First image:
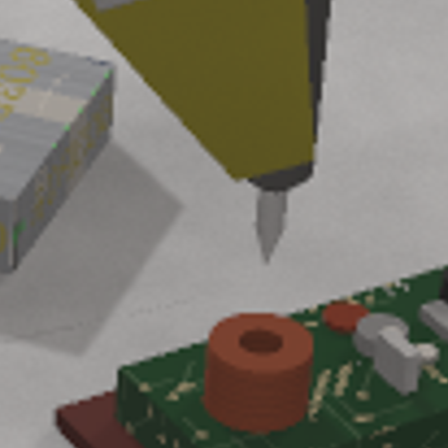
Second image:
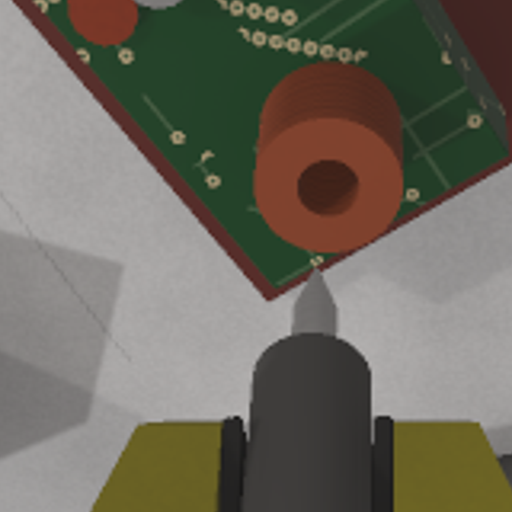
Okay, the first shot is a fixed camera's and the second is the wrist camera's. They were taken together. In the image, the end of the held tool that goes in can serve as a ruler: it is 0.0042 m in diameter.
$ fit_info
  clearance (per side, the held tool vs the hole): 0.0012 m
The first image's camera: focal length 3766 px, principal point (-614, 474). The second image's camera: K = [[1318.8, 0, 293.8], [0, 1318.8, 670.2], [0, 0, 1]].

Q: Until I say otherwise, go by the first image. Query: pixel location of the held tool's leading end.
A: (266, 262)

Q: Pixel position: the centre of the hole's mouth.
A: (261, 341)

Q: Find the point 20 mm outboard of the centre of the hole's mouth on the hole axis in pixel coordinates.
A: (272, 230)

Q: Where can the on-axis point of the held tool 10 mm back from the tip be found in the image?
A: (271, 205)

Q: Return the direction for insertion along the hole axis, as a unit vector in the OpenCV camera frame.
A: [0.06, 0.80, 0.60]

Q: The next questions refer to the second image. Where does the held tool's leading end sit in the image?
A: (316, 271)

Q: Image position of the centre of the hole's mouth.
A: (328, 188)

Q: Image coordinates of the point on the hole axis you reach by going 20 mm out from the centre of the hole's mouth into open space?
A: (323, 307)

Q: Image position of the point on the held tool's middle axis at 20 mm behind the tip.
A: (311, 407)

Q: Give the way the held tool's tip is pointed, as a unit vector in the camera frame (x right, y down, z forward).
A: [0.04, -0.79, 0.61]

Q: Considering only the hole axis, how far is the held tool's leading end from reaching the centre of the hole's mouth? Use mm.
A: 14 mm

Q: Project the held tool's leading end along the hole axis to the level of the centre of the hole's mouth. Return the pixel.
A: (320, 191)

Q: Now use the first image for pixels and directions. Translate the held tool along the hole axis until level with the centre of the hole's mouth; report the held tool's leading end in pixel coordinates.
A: (258, 338)

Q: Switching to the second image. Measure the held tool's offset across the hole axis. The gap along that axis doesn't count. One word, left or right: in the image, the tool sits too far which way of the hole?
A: left

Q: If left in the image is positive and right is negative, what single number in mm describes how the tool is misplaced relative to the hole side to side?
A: +1 mm

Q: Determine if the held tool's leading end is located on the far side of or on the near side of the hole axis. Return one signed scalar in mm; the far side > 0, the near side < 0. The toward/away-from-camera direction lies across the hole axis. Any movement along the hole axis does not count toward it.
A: 0
